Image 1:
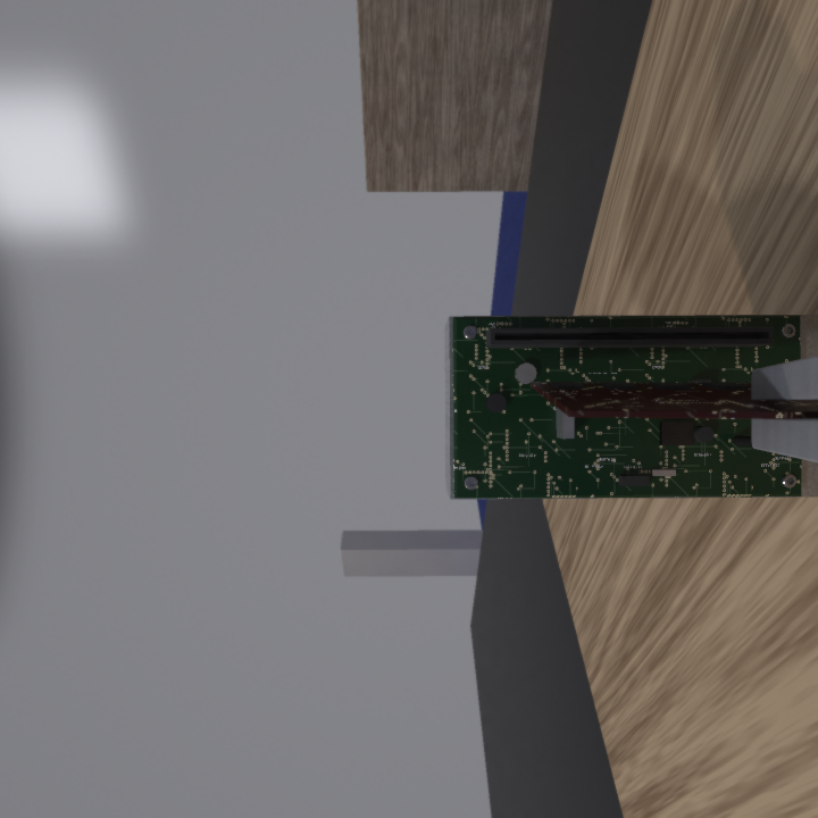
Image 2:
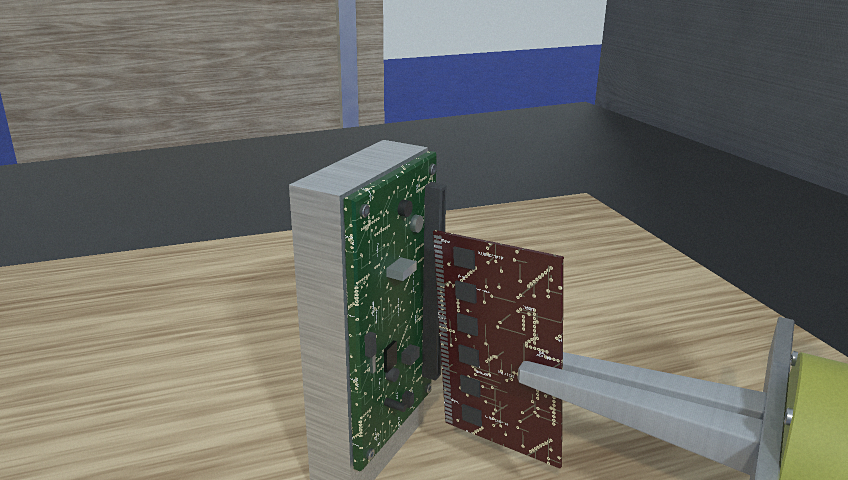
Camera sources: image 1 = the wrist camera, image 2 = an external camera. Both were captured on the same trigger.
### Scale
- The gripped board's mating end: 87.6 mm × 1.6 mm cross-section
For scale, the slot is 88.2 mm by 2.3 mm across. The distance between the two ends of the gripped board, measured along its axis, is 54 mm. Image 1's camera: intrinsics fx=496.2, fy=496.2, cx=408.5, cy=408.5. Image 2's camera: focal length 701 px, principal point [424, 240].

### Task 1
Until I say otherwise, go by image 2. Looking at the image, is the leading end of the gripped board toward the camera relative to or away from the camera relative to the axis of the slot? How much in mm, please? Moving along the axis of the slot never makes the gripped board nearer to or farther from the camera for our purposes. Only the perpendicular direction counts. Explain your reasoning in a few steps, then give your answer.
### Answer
Image 2: leading end at [440, 331], slot at [441, 288]
Image 1: leading end at [676, 384], slot at [631, 335]
Let g be the gap along the axis, d the offset away from image 2's camera, and s the offset downward in image 2
s ≈ 17.2 mm
In image 2 it looks 4.1 mm out along the axis: 0.92 g + 0.39 d - 0.01 s = 4.1
In image 1 it looks 18.4 mm across the axis (down is positive): -0.63 d + 0.77 s = 18.4
Solving: g = 8.1 mm, d = -8.2 mm
=> 8.2 mm toward

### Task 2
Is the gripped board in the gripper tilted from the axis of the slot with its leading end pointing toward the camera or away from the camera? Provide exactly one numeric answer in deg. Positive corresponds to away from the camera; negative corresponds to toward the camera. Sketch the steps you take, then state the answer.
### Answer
If it were straight, the gripped board would be seen about 68° from end-on
It's seen about 57° from end-on
Its tail end leans 68 - 57 = 11° toward the camera, so its leading end points away from the camera
=> 11

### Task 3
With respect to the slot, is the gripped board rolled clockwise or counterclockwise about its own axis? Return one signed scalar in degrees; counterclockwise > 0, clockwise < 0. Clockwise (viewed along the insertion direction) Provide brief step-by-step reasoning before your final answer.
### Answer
Across its leading end, its midline runs from [434, 235] to [445, 417]
Matched to the slot, that would run from [433, 235] to [446, 417]
So it's rolled about 0°
=> 0

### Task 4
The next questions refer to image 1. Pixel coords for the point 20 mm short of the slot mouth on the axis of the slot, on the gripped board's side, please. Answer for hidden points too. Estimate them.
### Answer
[664, 325]

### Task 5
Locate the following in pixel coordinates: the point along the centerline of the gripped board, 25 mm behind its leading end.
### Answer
[719, 395]

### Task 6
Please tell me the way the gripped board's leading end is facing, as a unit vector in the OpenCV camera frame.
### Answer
[0.09, -0.16, 0.98]

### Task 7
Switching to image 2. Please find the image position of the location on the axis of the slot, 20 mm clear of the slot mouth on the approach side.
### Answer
[484, 299]

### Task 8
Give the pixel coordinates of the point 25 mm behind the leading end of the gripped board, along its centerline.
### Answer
[492, 347]

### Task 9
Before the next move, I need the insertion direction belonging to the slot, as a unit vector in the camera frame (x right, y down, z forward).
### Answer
[-0.88, -0.21, 0.42]

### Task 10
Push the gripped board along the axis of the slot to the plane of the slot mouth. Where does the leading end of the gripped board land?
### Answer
[422, 326]

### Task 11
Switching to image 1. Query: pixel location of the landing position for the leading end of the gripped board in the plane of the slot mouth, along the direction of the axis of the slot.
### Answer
[663, 385]

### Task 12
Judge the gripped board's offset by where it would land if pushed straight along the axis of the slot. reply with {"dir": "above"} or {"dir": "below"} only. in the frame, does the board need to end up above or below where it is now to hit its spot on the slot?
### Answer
{"dir": "above"}

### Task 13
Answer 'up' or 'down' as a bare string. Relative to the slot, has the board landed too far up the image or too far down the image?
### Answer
down
